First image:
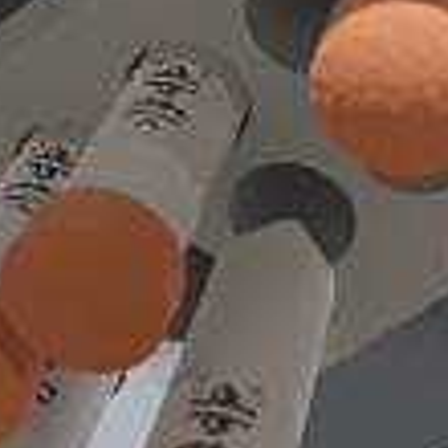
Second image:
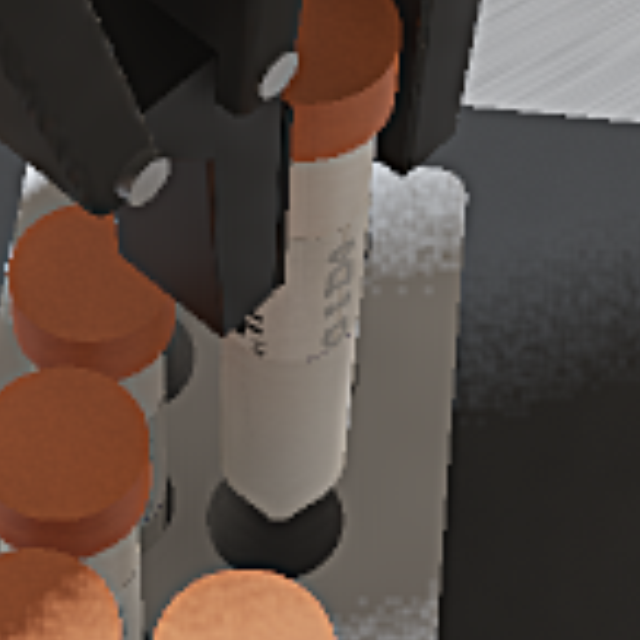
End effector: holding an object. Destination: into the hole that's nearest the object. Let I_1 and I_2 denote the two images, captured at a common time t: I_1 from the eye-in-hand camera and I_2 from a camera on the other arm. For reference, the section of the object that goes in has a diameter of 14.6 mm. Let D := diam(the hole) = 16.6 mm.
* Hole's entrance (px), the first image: (291, 218)
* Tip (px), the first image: (290, 231)
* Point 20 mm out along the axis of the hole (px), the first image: (267, 296)
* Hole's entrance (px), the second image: (275, 518)
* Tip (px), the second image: (278, 506)
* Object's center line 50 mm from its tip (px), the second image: (291, 276)
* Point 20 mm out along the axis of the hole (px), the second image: (279, 435)
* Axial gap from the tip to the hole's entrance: 3.0 mm
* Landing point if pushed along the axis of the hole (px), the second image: (277, 518)
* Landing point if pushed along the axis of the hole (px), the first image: (293, 220)
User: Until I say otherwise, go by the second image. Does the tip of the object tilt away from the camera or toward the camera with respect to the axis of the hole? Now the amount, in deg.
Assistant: 0.0°
